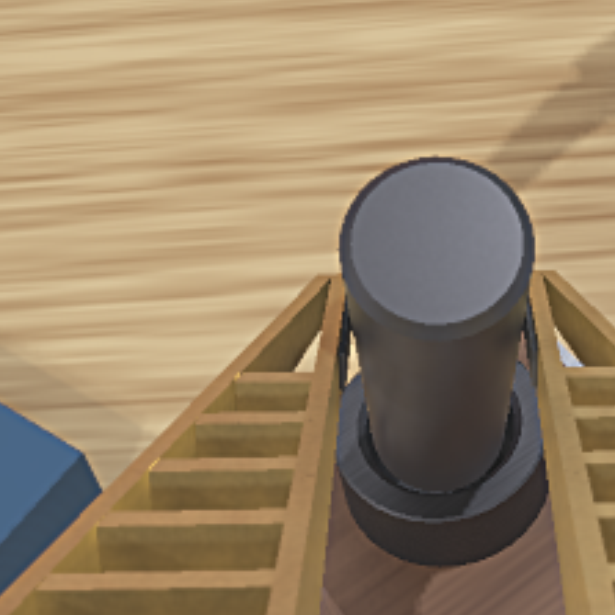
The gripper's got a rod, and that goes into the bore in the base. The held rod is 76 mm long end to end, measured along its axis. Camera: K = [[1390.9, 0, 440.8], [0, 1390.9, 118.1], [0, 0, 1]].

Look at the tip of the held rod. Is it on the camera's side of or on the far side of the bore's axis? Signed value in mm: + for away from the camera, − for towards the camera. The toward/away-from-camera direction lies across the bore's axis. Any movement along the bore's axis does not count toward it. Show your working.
Tip at (438,426), bore at (439,421)
Gap along the axis ≈ 4.4 mm
Pushed straight in, it lands at (440,443)
Its miss has a component of 21.1 px towards the camera
Scale that way ≈ 5.68 px/mm
Offset = 21.1 / 5.68 = 3.7 mm
So: -3.7
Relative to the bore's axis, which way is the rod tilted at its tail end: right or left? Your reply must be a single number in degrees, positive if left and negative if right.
-2
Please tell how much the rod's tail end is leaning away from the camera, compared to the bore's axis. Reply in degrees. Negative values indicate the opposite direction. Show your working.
If it were straight, the rod would be seen about 33° from end-on
It's seen about 14° from end-on
Its tail end leans 33 - 14 = 19° towards the camera, so its tip points away from the camera
So: -19
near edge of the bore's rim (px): (450,487)
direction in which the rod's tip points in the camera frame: [0.00, 0.44, 0.90]
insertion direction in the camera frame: [0.09, 0.71, 0.70]
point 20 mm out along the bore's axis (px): (426,343)
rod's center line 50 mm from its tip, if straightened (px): (401,201)
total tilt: 20 deg
